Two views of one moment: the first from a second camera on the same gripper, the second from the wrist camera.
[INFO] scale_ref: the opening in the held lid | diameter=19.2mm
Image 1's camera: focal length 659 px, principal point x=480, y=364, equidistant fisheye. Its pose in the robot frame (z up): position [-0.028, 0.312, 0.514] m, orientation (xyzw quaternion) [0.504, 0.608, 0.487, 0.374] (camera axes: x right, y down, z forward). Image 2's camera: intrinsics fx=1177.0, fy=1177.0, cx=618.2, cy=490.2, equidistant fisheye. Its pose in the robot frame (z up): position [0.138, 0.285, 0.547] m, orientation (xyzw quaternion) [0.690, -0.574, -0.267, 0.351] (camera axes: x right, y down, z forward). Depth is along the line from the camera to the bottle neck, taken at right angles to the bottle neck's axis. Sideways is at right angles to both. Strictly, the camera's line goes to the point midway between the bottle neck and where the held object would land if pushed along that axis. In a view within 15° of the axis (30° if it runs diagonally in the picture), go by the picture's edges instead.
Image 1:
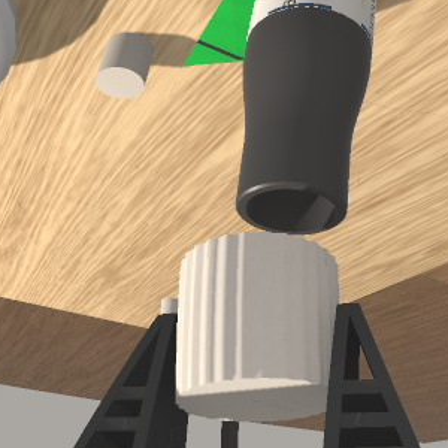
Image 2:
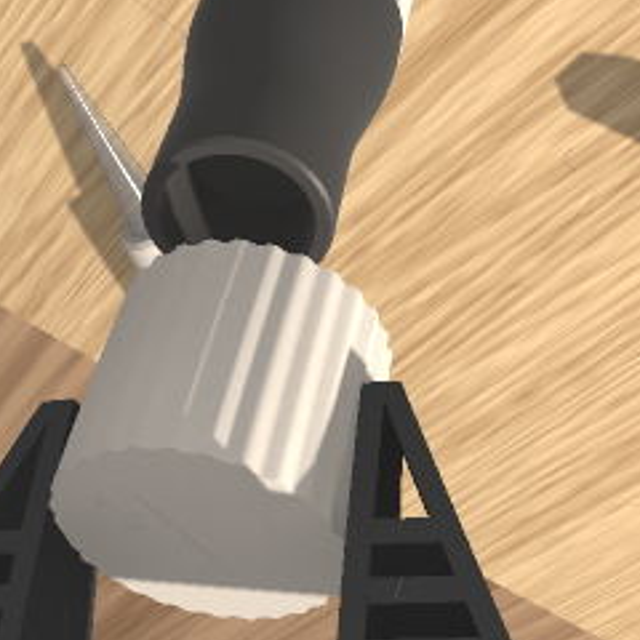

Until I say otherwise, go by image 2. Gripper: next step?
Tilt the held lid's rear end 2.9 degrees to the right and 4.2 degrees toward the viewer, pivoting on its leading end. Move the held lid 4.6 mm to the left and 2.4 mm toward the viewer. Then push it straight on.
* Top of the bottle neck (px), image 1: x=291, y=211
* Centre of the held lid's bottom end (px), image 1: x=259, y=270
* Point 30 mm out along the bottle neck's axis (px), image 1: x=280, y=394
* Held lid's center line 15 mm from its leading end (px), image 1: x=258, y=365
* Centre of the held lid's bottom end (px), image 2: x=255, y=340
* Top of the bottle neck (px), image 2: x=236, y=220
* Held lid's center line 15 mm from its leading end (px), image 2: x=213, y=483
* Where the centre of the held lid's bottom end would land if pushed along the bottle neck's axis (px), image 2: x=277, y=251
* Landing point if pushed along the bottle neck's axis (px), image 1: x=265, y=201
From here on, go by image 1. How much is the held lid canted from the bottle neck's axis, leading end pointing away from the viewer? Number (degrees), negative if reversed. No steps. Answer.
3.8
